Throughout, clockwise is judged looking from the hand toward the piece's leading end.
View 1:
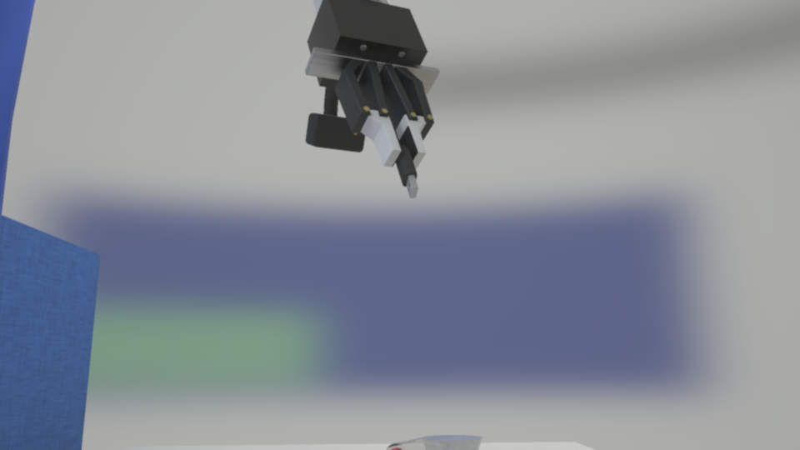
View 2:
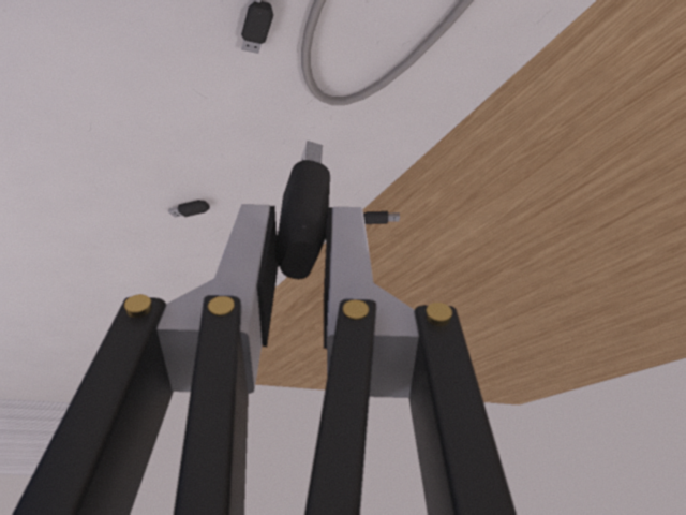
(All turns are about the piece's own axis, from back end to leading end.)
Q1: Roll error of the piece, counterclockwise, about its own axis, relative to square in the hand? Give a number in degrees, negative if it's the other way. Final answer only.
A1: -17
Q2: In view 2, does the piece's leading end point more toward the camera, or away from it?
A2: away
